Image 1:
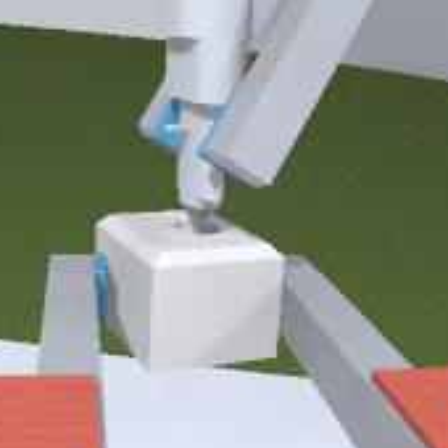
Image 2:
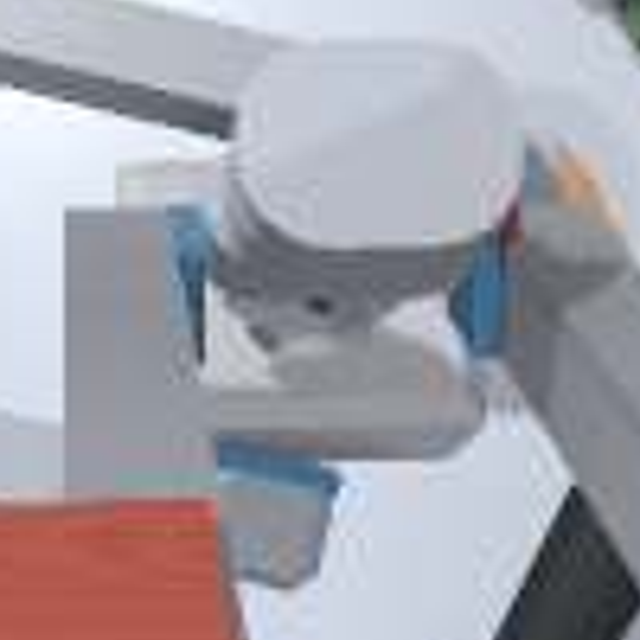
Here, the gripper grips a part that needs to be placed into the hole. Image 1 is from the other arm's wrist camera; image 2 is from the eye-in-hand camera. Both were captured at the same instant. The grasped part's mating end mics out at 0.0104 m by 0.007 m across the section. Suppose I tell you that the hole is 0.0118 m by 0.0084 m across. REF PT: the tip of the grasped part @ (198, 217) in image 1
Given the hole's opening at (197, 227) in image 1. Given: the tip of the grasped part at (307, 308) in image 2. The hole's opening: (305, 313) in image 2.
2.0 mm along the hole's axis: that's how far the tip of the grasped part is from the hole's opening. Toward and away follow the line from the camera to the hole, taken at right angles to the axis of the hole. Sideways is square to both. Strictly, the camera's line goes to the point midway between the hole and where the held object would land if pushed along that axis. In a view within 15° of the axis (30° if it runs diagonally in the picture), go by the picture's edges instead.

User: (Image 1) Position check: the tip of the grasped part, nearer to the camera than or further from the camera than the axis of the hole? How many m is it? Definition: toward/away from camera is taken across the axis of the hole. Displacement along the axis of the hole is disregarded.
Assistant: 0.0000 m
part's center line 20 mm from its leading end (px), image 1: (202, 119)
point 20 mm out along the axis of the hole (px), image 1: (201, 128)
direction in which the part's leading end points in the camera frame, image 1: [-0.01, 0.97, 0.24]
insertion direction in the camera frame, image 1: [0.00, 0.97, 0.25]
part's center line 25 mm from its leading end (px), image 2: (338, 237)
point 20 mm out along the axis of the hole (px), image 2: (329, 257)
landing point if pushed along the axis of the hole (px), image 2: (305, 313)
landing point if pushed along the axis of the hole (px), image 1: (197, 227)

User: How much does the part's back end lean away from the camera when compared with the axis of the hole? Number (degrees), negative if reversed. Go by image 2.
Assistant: -1

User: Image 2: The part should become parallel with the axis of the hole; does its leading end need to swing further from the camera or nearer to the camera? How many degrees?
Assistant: 1° nearer
